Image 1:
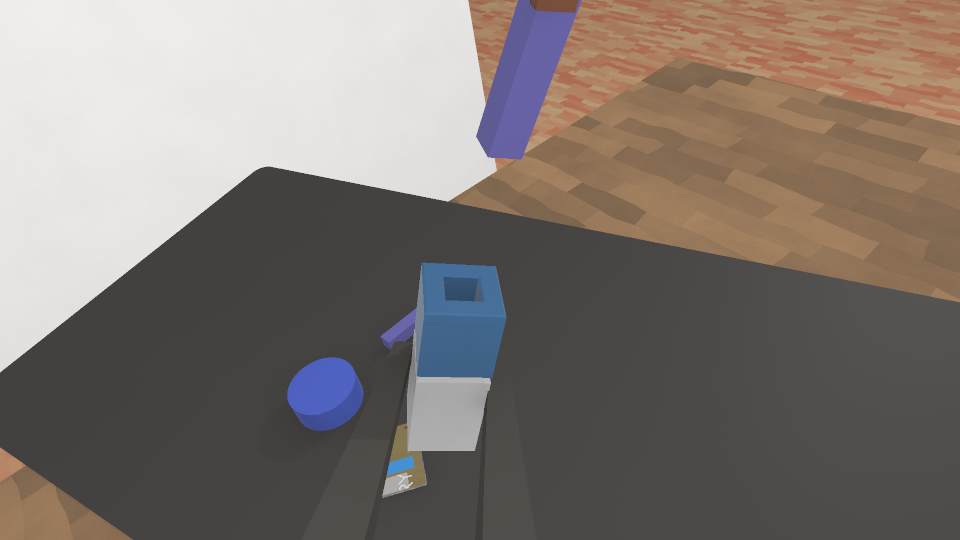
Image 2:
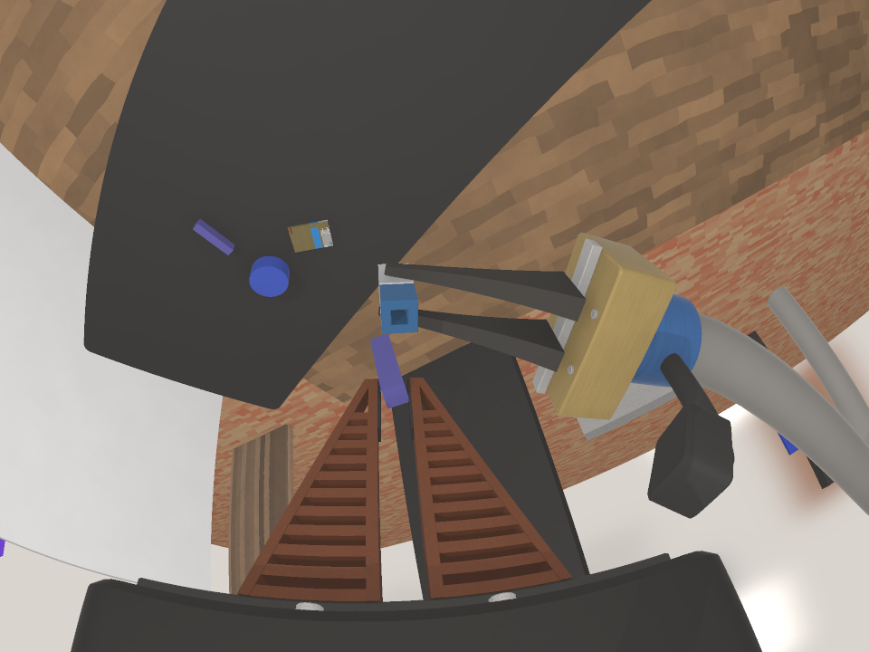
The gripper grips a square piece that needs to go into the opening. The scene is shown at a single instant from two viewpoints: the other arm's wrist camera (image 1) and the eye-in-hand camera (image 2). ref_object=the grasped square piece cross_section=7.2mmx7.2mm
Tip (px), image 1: (498, 147)
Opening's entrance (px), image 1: (462, 287)
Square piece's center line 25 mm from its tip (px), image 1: (542, 20)
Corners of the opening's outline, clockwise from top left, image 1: (443, 275), (478, 277), (482, 300), (445, 298)
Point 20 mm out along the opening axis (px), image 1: (476, 207)
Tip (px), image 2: (381, 344)
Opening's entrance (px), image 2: (399, 317)
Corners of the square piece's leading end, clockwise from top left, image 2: (370, 339), (388, 333), (393, 349), (375, 355)
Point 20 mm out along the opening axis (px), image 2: (403, 341)
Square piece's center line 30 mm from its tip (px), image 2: (392, 384)
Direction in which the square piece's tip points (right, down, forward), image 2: [-0.23, -0.38, 0.90]
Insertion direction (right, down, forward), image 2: [-0.15, -0.49, 0.86]
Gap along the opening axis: 2.8 cm
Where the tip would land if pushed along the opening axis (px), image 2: (379, 310)
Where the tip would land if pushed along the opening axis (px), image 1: (477, 262)
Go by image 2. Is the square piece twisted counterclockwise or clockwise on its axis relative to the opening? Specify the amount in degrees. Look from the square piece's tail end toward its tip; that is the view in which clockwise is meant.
Counterclockwise, 14°
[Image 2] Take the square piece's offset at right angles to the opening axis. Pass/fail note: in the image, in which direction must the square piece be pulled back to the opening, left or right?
Right
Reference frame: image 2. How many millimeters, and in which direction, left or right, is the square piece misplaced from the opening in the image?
9 mm, left
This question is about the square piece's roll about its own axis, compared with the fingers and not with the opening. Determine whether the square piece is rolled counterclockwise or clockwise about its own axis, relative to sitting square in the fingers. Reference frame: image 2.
Counterclockwise
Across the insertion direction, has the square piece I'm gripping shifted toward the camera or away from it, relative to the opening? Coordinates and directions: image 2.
It has shifted toward the camera.
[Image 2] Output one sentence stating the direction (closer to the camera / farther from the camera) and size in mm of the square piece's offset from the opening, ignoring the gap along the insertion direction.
The square piece is 5 mm closer to the camera.
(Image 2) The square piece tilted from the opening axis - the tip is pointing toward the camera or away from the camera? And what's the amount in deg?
Away, 7°
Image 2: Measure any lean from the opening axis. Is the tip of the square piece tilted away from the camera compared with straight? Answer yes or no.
yes
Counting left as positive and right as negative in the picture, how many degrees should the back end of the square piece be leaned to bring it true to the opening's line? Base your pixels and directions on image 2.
5°
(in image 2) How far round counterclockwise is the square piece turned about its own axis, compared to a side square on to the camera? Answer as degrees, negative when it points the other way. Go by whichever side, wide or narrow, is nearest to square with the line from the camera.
3
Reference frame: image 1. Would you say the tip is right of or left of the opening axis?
Right
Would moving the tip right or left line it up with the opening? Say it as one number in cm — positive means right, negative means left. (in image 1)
-0.2
